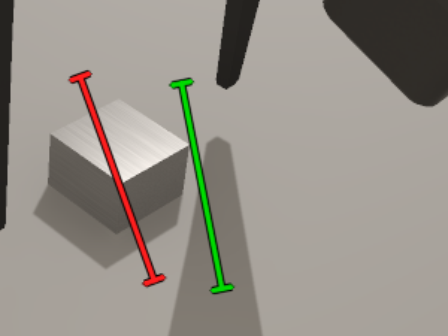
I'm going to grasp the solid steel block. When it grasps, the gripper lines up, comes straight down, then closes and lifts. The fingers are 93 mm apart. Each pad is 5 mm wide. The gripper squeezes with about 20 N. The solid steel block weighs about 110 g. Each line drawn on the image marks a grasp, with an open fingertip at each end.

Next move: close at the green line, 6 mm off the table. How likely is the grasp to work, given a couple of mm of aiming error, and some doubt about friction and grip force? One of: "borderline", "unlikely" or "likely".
unlikely
